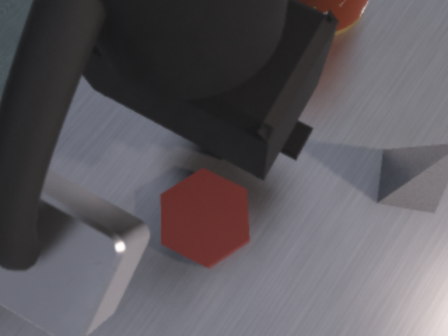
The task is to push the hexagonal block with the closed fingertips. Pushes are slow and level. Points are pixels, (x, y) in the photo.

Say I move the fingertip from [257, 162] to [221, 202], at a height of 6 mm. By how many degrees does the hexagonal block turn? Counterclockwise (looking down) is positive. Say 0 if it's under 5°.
0
